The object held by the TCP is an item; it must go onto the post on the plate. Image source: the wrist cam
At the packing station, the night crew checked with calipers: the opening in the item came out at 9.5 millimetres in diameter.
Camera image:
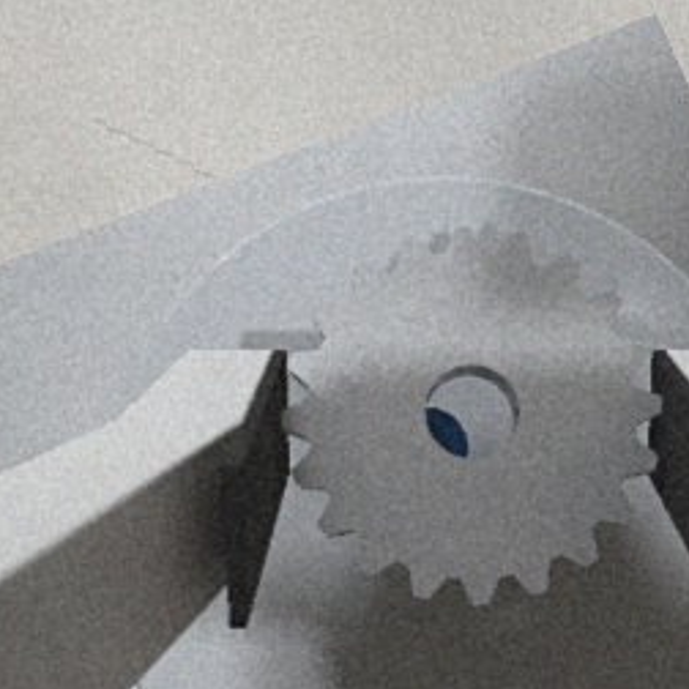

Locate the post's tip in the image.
x=427, y=446
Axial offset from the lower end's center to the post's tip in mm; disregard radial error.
Hard to tell when looking along the axis: roughly 0 to 4 mm. A look from the side would settle it.
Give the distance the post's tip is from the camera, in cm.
14.8 cm
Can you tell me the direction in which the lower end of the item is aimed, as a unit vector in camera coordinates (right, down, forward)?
[0.00, 0.16, 0.99]
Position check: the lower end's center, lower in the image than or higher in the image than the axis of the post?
higher
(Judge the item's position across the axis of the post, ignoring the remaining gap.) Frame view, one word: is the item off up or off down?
up
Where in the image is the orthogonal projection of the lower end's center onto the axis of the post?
x=427, y=445
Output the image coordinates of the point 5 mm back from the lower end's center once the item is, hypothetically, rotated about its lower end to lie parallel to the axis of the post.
x=470, y=415
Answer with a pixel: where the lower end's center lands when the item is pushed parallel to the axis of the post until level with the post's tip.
x=468, y=421
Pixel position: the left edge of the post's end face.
x=403, y=446
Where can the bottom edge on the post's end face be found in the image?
x=427, y=470
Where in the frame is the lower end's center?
x=468, y=420
